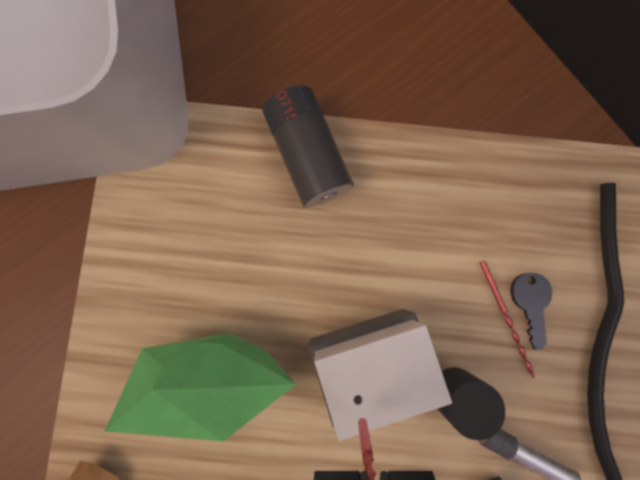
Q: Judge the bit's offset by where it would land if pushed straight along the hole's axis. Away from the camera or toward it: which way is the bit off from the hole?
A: away
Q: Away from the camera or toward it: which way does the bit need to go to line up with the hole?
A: toward
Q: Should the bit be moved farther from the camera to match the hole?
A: No
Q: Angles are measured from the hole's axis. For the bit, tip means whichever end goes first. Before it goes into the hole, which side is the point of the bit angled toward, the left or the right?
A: It's angled toward the right.
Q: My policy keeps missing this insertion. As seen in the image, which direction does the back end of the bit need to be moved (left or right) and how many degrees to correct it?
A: Right, 3 degrees
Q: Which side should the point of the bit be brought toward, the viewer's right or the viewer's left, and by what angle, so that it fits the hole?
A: The viewer's left, 3°
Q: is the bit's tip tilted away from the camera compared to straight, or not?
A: yes
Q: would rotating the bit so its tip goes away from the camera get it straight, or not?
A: no
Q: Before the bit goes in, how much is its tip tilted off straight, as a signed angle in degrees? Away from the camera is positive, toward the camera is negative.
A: +3°
